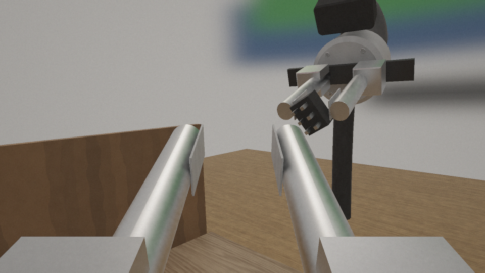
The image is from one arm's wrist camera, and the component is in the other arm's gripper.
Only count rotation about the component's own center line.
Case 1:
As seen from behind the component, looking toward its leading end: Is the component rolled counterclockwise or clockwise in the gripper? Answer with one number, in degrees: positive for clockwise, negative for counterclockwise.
+31
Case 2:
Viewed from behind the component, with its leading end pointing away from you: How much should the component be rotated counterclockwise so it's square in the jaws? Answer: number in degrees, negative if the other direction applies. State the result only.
+31
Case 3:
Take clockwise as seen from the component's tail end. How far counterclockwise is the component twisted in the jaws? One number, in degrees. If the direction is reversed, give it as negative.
-31
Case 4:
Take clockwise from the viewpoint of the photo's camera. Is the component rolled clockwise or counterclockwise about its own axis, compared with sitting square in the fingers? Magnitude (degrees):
Counterclockwise, 31 deg
